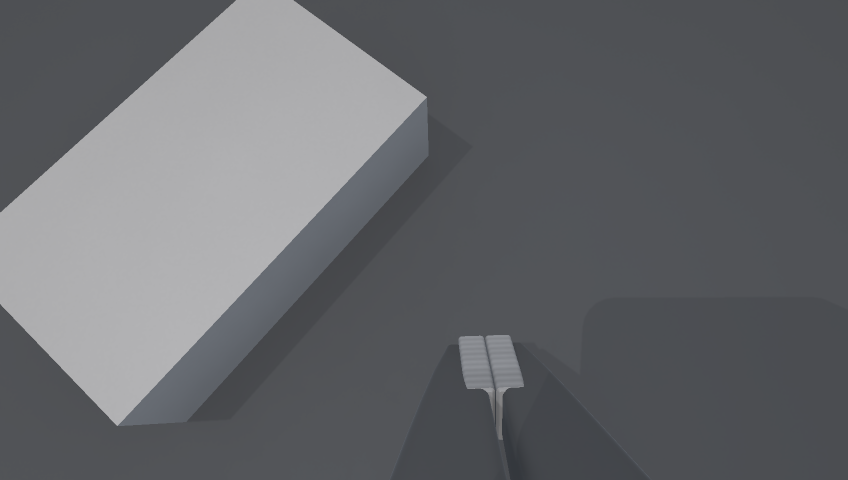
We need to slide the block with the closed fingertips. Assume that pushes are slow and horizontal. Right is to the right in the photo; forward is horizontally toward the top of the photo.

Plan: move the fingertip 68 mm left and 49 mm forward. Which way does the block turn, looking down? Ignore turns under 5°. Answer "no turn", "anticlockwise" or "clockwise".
anticlockwise

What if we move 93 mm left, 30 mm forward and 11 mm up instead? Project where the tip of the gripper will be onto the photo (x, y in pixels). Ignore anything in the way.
(20, 202)

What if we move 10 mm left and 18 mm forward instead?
(433, 270)

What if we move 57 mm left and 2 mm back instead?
(200, 368)
